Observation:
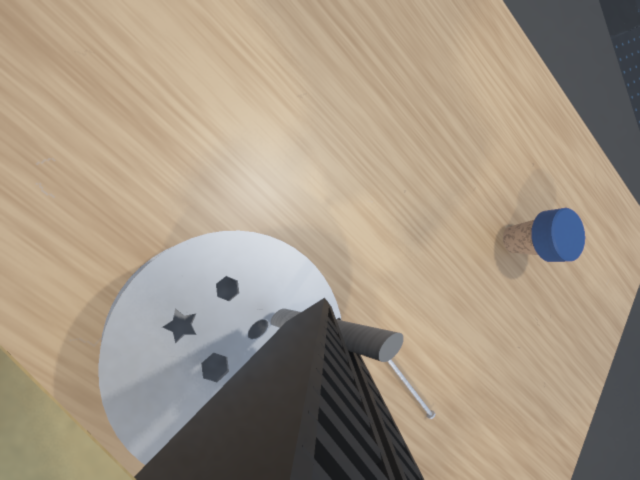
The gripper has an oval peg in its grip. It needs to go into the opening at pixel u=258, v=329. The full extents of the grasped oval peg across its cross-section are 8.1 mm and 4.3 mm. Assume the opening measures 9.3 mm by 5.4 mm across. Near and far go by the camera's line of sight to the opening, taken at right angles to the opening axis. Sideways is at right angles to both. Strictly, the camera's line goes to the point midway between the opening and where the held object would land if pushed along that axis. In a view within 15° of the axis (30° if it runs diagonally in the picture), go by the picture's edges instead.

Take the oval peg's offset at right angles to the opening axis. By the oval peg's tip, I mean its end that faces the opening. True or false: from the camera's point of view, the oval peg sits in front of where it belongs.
False

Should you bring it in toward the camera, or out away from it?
In toward the camera

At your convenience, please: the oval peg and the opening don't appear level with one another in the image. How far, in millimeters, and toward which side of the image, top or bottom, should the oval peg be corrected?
Toward the bottom, 6.5 mm

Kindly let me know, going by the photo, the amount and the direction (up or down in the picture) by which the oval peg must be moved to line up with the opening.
Down, 6.5 mm

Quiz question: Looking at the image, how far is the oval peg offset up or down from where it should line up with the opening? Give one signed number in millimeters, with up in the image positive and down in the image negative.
+6.5 mm
